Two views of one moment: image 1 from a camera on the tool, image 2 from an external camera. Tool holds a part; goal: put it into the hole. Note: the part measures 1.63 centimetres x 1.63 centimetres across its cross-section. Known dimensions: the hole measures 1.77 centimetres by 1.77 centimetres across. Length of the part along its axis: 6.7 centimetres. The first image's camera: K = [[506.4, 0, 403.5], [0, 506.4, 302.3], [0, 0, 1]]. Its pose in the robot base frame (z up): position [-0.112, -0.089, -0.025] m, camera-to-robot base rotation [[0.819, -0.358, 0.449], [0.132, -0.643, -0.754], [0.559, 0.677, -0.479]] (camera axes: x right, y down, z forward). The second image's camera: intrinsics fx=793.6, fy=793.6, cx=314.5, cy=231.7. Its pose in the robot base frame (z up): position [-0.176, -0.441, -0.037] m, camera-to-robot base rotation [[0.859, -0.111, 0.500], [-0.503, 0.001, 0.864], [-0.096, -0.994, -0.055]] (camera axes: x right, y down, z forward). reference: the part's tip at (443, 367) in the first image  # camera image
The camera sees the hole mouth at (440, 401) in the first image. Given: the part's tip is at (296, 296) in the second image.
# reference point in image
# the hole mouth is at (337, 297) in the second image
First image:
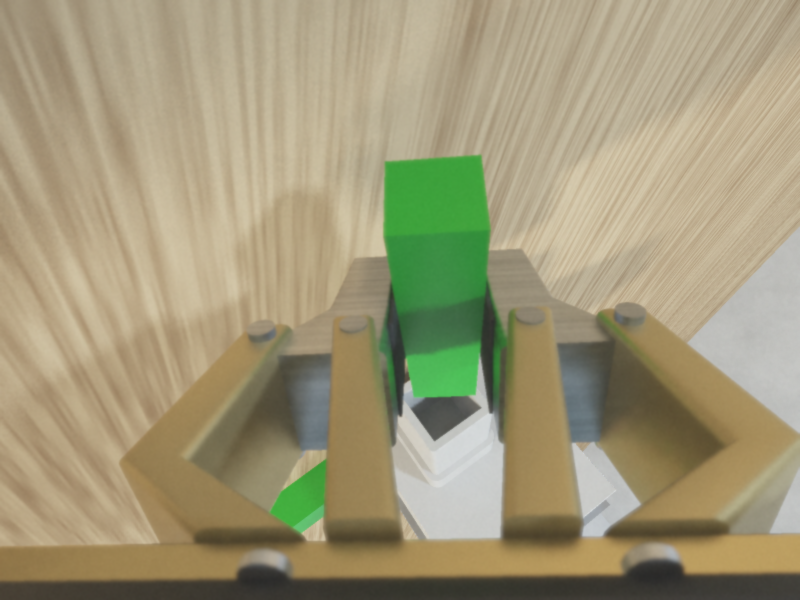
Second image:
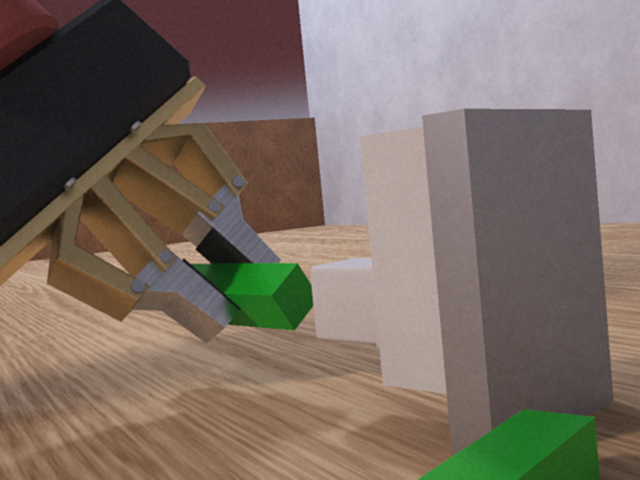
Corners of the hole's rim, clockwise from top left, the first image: (400, 395), (446, 364), (482, 407), (434, 441)
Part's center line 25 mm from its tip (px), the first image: (440, 322)
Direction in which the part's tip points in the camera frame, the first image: [0.09, 0.53, 0.85]
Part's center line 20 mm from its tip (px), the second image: (257, 295)
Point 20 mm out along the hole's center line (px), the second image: (294, 296)
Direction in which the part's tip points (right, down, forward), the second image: [0.71, -0.03, -0.70]
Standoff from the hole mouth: 21.2 mm
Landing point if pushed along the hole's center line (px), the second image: (341, 298)
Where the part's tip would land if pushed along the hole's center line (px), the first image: (444, 396)
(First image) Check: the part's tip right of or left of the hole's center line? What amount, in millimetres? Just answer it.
1.3 mm right
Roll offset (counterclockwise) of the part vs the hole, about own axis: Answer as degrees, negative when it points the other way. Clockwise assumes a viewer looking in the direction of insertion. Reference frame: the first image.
-34
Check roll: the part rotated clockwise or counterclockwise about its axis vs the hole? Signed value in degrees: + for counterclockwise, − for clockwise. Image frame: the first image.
-34
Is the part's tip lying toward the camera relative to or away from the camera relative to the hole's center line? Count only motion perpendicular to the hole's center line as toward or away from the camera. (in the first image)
Away
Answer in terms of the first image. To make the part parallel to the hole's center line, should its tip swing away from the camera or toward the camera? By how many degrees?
0°
